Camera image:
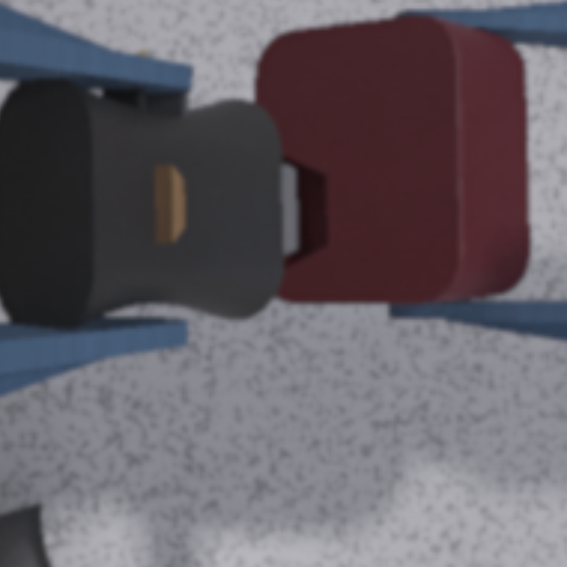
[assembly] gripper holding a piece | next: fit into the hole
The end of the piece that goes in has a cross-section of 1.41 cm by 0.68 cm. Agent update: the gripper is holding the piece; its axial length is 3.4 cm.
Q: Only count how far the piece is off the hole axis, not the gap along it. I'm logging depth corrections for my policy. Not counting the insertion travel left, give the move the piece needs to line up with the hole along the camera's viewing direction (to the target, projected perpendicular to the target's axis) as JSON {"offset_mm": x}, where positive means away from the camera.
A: {"offset_mm": 14}
